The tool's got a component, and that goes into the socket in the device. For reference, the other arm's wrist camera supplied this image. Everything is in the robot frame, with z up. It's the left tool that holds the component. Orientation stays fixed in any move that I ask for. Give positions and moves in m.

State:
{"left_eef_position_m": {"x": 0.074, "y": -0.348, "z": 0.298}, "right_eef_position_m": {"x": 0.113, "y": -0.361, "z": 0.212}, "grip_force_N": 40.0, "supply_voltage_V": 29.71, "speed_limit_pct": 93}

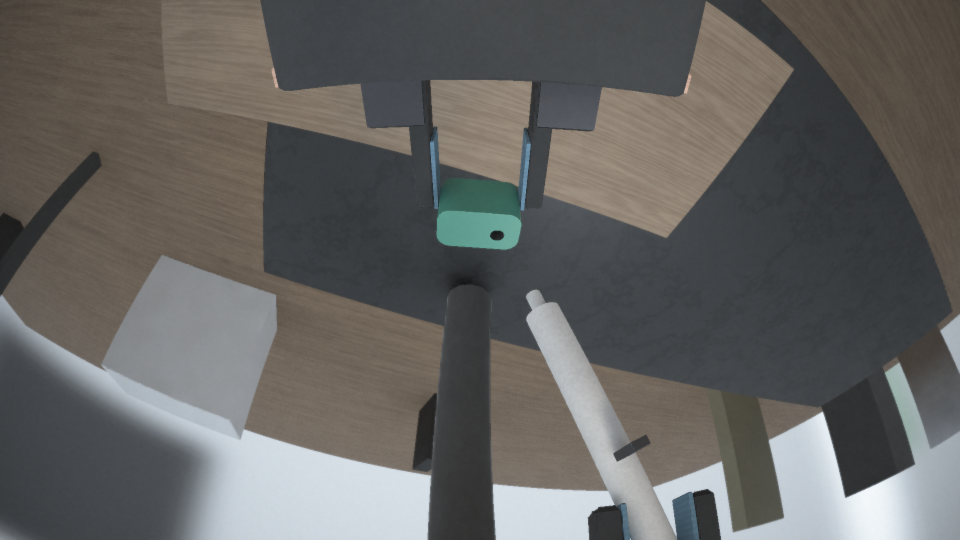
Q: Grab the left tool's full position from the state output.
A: {"x": 0.074, "y": -0.348, "z": 0.298}
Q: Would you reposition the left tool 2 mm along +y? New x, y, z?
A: {"x": 0.074, "y": -0.346, "z": 0.298}
